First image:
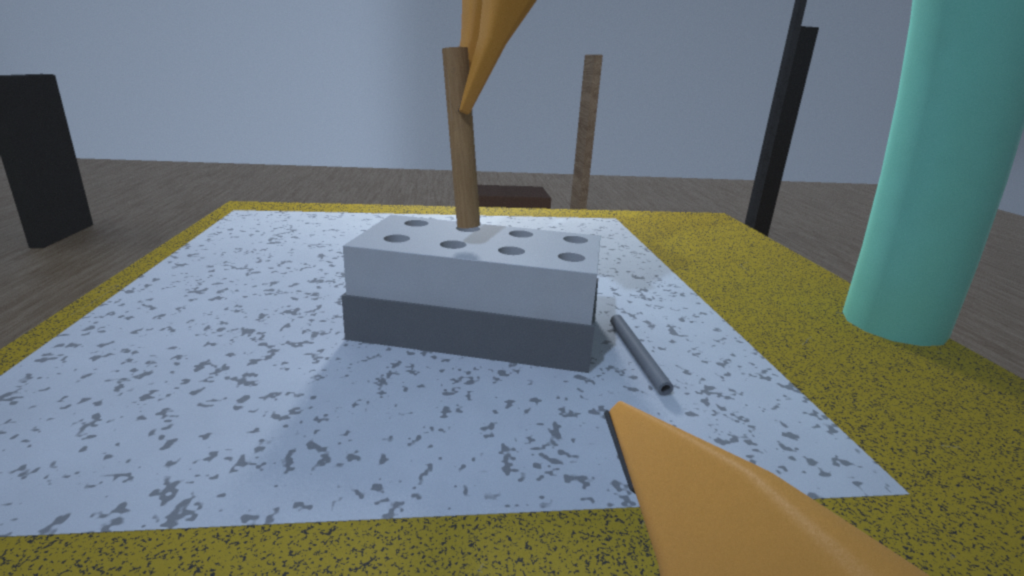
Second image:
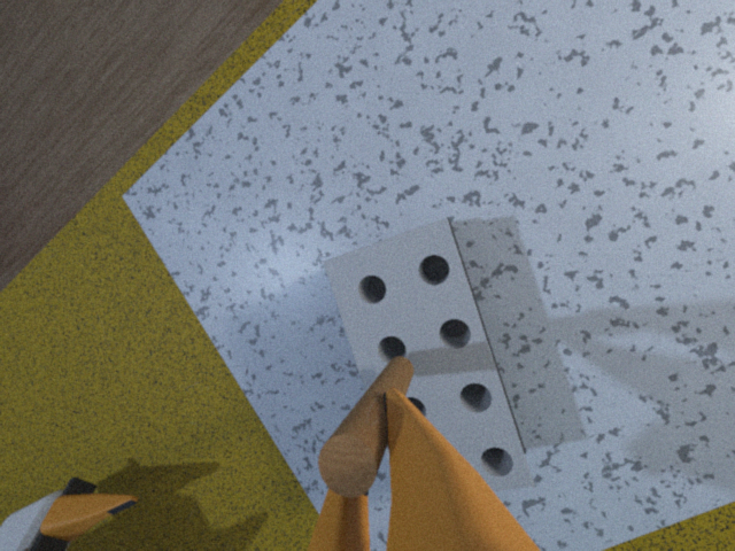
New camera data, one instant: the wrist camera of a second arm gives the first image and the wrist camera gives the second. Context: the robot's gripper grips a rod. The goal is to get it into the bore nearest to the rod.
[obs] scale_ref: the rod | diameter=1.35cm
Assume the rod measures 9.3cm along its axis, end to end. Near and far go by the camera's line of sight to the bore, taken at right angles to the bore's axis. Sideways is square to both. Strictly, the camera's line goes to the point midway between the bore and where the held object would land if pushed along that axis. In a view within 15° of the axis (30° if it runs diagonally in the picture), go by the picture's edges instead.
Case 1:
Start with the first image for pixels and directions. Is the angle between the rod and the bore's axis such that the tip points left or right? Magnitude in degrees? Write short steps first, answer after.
Tip at (468, 225)
50 mm back along its center line: (461, 135)
If it were straight, that would be at (470, 135)
The difference has a component of 9.0 px left
At about 1.86 px/mm, that's 9.0 / 1.86 = 4.8 mm
Its back end leans asin(4.8 / 50) = 6° that way, so its tip points right
Answer: Right, 6°

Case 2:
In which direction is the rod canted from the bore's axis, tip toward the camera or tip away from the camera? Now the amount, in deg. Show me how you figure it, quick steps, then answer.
If it were straight, the rod would be seen about 74° from end-on
It's seen about 78° from end-on
Its back end leans 78 - 74 = 4° away from the camera, so its tip points toward the camera
Answer: Toward, 4°

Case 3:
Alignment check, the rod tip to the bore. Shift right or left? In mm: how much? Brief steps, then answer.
Tip at (468, 225), bore at (453, 244)
Gap along the axis ≈ 10.9 mm
Pushed straight in, it lands at (468, 243)
Its miss has a component of 15.1 px right
Scale that way ≈ 1.74 px/mm
Offset = 15.1 / 1.74 = 8.7 mm
Answer: Left, 8.7 mm
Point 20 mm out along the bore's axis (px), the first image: (453, 210)
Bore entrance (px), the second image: (391, 350)
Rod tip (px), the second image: (400, 370)
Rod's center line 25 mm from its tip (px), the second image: (392, 383)
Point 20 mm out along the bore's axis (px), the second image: (384, 362)
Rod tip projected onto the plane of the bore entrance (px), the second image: (403, 362)
